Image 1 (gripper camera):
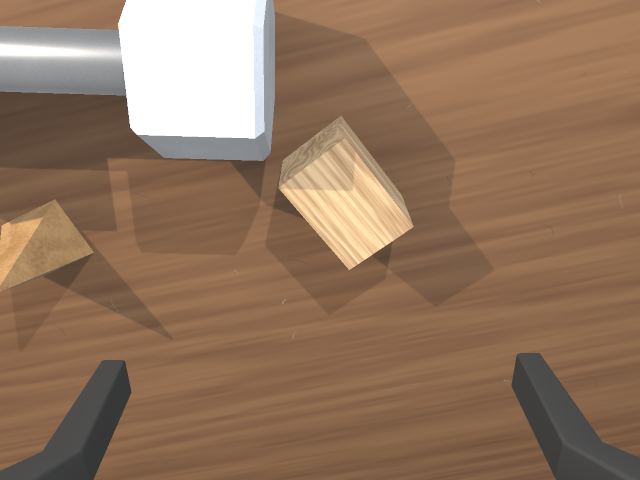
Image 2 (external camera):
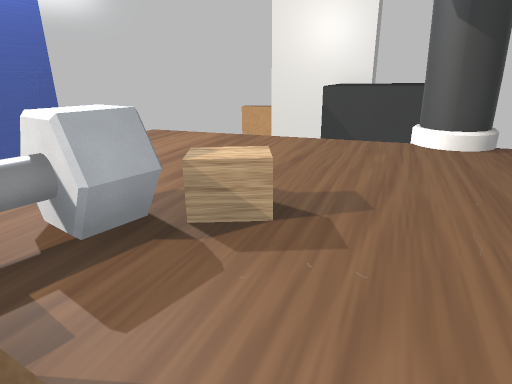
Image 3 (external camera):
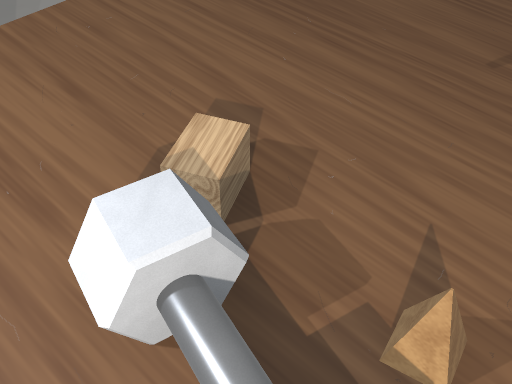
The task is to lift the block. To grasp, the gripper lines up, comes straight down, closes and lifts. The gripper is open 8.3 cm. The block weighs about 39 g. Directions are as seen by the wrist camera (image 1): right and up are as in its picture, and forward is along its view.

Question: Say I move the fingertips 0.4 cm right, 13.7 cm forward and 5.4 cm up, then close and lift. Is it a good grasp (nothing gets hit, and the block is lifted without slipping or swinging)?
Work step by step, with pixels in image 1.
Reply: Open fingertips: (239, 185) and (419, 182)
Their height above the table: 1.4 cm
Way in: clear.
The fingers overlap it by 2.4 cm from their tips.
Width at the pads: 4.7 cm
Once gripped, the pads press on it about 20° from head-on.
Weight: about 39 g
Center of mass: (345, 191), 0.4 cm horizontally from the middle of where it's gripped
The pads can hold that.
Answer: Yes

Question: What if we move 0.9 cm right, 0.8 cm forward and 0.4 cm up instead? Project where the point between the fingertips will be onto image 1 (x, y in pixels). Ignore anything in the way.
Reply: (362, 346)

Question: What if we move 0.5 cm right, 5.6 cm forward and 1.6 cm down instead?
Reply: (338, 380)
